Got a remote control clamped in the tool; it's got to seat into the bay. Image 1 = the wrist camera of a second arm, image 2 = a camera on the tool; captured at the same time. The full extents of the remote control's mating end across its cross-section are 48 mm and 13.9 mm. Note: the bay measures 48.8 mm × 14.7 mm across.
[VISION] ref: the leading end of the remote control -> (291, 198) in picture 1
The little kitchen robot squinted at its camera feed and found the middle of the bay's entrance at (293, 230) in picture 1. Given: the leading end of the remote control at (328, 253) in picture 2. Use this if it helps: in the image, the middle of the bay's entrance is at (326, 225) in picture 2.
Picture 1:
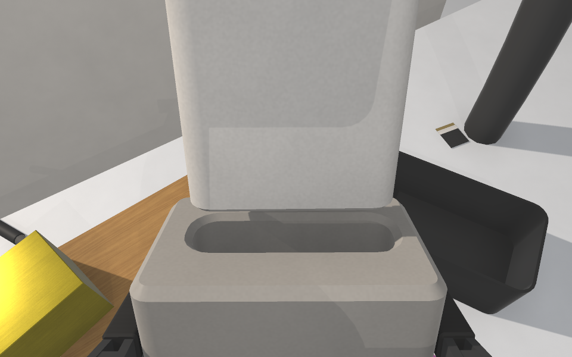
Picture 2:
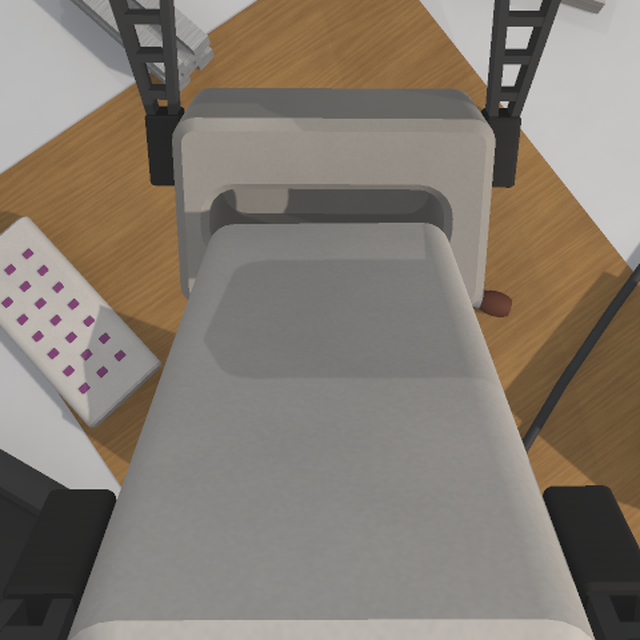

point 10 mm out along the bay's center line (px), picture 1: (293, 194)

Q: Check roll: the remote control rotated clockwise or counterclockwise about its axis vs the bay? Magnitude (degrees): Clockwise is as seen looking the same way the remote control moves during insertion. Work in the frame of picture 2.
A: 1° counterclockwise

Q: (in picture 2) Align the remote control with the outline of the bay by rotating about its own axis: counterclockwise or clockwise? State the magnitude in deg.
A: 1° clockwise

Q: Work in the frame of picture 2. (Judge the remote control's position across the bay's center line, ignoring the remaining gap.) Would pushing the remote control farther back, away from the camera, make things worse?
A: Yes

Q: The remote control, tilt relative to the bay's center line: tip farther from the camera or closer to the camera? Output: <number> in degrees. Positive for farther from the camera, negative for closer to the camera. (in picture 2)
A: +2

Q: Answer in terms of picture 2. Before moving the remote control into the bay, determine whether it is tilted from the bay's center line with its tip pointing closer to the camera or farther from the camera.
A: farther
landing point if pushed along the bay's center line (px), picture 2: (328, 241)
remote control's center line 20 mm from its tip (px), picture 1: (291, 120)
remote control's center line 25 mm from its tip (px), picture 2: (328, 305)
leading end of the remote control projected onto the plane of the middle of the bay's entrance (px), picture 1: (291, 223)
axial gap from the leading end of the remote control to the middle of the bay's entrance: 7.0 mm

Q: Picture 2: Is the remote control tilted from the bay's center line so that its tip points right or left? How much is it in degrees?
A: 0°

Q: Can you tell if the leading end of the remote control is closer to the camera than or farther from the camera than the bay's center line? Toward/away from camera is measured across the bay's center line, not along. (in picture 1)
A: farther

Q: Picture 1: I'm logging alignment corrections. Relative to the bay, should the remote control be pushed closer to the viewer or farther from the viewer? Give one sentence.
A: It should be pushed closer to the viewer.
